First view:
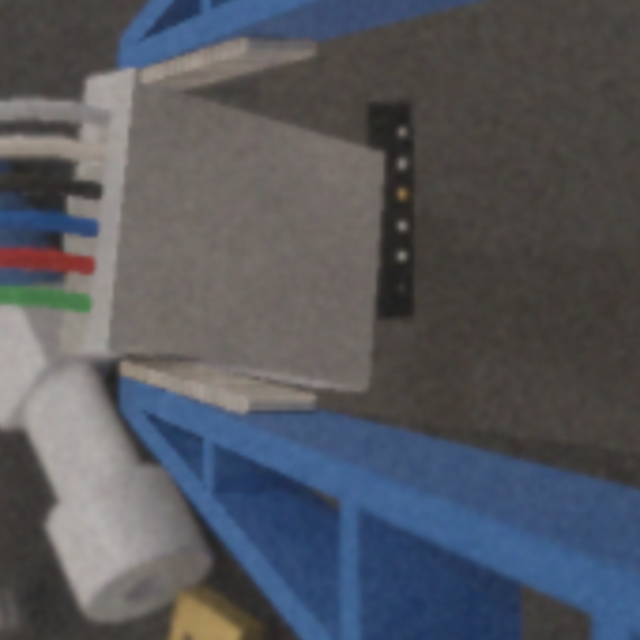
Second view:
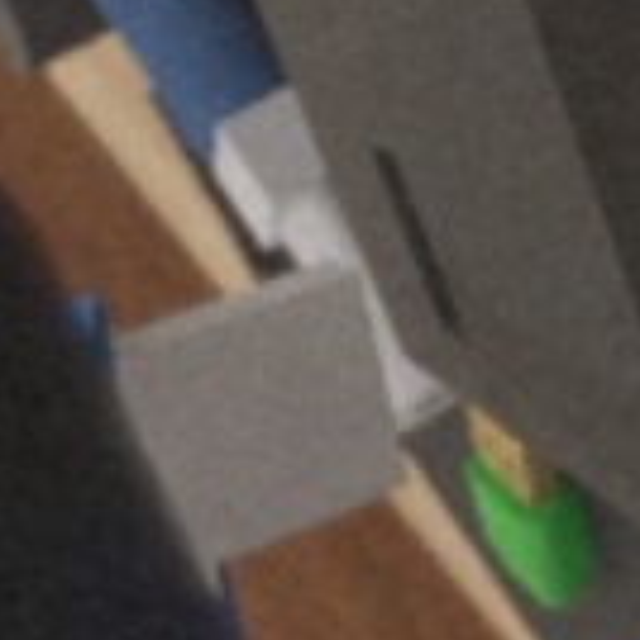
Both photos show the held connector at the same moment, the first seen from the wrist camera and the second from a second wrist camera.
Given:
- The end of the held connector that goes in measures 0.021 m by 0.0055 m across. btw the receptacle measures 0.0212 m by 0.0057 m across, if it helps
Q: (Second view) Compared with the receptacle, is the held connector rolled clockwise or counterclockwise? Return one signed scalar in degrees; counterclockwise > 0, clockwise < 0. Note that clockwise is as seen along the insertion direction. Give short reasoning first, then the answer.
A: Across its leading end, its midline runs from (346, 263) to (396, 474)
Matched to the receptacle, that would run from (349, 265) to (392, 472)
So it's rolled about 4° counterclockwise
Final answer: 4
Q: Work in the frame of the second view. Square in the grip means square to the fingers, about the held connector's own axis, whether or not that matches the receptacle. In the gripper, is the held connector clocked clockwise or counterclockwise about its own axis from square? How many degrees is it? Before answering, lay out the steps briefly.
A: Across its leading end, its midline runs from (346, 263) to (396, 474)
Square in the fingers, that would run from (349, 265) to (392, 472)
So it's rolled about 4° counterclockwise
Final answer: 4 deg counterclockwise
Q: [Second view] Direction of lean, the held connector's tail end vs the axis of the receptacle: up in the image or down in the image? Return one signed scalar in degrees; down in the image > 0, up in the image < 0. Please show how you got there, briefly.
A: Leading end at (371, 370)
20 mm back along its center line: (171, 449)
If it were straight, that would be at (180, 480)
The difference has a component of 32.2 px up in the image
At about 11.47 px/mm, that's 32.2 / 11.47 = 2.8 mm
Its tail end leans asin(2.8 / 20) = 8° that way, so its leading end points down in the image
Final answer: -8
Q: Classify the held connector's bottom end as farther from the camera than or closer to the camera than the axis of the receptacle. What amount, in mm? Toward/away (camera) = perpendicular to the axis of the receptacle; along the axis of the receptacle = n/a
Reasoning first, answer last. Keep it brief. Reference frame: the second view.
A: The second view: leading end at (371, 370), receptacle at (419, 245)
The first view: leading end at (355, 271), receptacle at (390, 209)
Let g be the gap along the axis, d the offset away from the second view's camera, and s the offset downward in the second view
s ≈ 7.8 mm
In the second view it looks 9.4 mm out along the axis: 0.96 g + 0.29 d - 0.01 s = 9.4
In the first view it looks 5.6 mm across the axis (down is positive): 0.49 d + 0.87 s = 5.6
Solving: g = 10.6 mm, d = -2.4 mm
Final answer: 2.4 mm closer
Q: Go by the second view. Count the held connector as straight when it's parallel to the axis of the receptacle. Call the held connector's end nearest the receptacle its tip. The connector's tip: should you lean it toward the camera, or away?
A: toward
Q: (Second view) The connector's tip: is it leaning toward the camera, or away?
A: away
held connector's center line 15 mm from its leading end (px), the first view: (232, 242)
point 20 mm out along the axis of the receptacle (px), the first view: (230, 209)
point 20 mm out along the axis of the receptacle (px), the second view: (235, 349)
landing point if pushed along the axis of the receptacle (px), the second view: (469, 314)
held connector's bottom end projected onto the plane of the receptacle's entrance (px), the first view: (438, 270)
